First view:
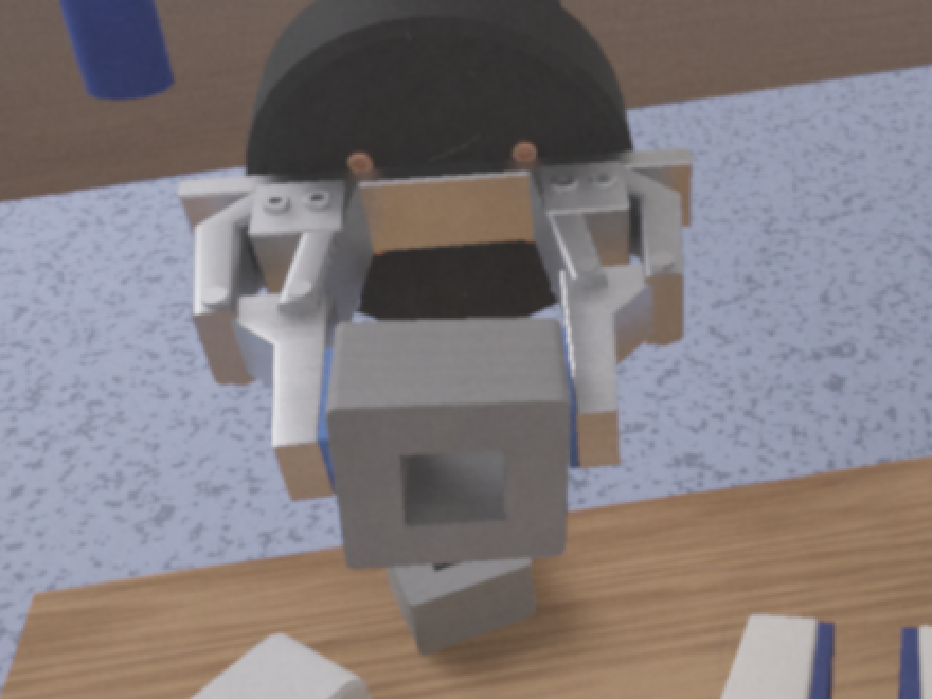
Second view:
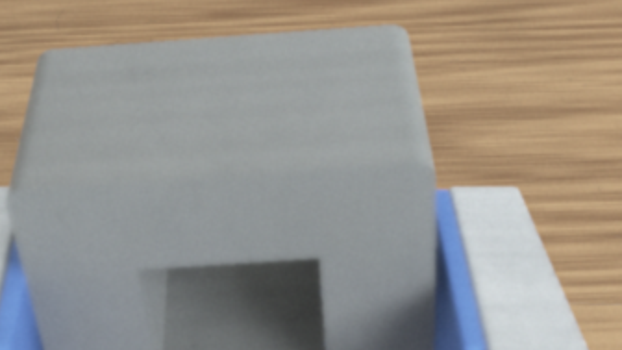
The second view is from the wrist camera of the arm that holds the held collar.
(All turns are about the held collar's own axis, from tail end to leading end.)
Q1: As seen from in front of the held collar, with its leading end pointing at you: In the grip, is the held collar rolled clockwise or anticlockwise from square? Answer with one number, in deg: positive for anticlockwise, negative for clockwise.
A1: -5
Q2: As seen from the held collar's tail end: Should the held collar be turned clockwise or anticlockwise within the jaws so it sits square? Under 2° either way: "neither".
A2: clockwise
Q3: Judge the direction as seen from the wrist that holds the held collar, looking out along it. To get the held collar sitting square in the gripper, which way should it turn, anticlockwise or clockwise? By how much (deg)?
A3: clockwise, 5°
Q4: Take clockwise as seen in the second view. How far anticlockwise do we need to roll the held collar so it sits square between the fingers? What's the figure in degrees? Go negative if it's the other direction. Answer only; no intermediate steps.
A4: -5
